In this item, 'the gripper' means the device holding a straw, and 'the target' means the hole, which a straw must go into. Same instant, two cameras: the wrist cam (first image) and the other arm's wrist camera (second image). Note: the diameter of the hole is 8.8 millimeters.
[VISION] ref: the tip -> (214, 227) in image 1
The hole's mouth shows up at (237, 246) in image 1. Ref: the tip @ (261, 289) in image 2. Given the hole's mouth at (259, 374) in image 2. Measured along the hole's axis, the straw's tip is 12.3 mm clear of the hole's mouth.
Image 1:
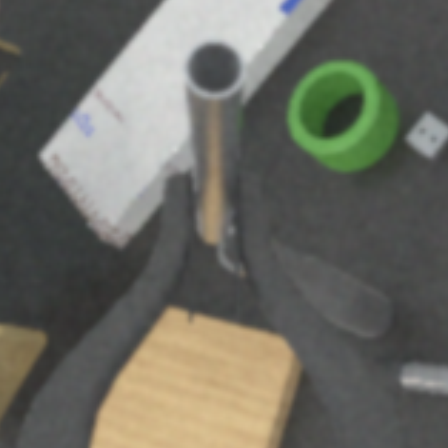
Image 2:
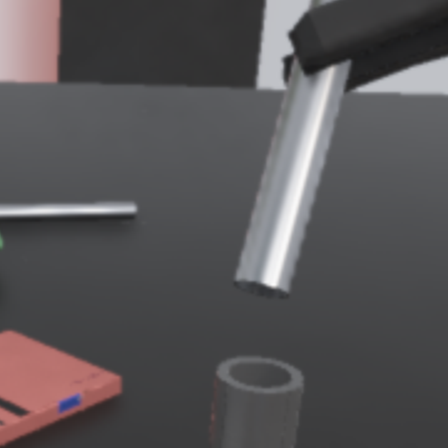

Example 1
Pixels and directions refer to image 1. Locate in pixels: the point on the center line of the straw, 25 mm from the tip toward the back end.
(214, 206)
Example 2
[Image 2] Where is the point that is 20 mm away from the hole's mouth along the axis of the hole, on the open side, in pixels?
(277, 238)
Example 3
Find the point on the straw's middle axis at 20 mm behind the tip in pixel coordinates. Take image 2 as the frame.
(297, 152)
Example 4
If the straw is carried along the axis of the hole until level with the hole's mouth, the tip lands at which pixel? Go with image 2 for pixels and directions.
(251, 370)
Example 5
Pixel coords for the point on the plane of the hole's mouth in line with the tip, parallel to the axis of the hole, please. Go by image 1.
(241, 241)
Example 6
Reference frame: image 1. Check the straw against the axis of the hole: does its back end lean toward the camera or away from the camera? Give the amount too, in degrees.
33° toward
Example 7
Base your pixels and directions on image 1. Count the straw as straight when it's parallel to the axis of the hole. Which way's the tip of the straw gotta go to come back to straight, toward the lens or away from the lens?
Toward
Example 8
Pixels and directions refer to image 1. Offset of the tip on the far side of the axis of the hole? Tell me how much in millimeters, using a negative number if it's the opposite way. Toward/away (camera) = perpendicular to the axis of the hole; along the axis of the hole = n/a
-0.2
